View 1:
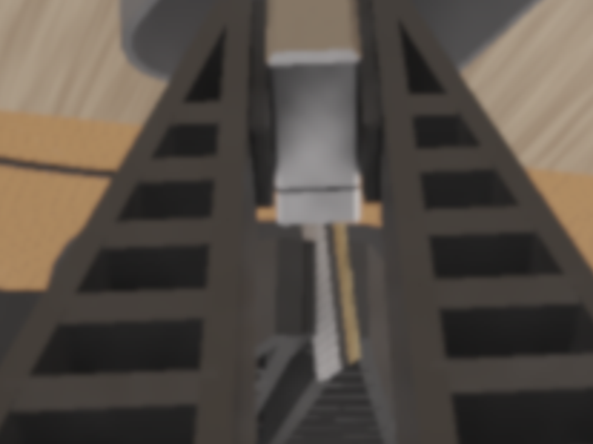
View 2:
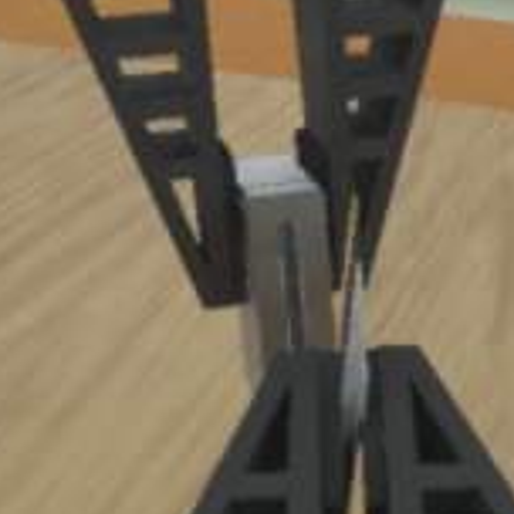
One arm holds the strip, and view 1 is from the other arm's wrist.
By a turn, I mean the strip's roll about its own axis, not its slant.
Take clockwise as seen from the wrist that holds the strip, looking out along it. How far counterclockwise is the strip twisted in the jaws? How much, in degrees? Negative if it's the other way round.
-7
